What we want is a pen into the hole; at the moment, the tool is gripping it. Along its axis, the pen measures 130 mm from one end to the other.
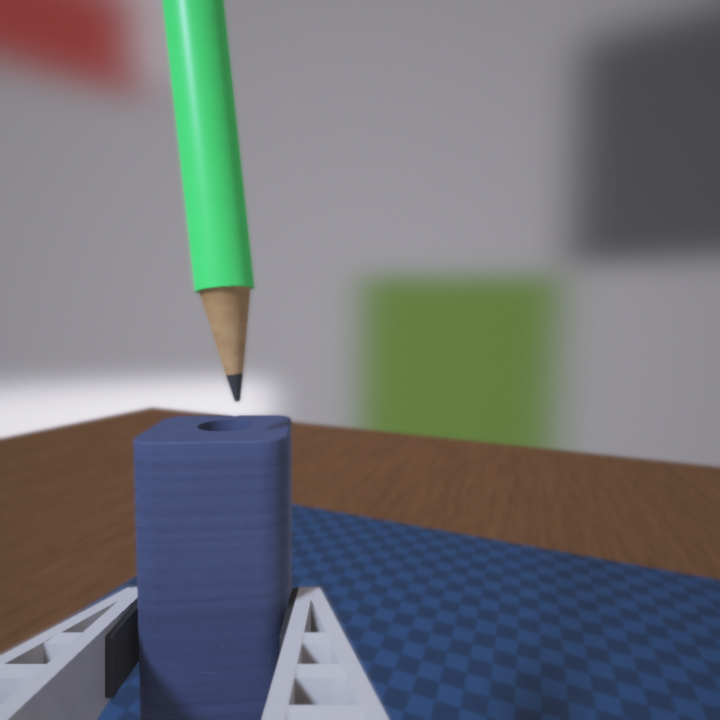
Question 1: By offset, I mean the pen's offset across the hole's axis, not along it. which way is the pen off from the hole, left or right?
right
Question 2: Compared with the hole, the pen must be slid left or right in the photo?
Left
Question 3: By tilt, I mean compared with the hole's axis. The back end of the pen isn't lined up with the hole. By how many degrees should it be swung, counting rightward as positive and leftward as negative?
+5.4°
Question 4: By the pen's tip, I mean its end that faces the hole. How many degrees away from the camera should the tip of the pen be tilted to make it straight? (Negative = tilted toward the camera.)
3.1°
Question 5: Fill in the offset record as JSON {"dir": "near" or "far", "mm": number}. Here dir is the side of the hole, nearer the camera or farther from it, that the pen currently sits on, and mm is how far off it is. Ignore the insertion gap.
{"dir": "near", "mm": 11}
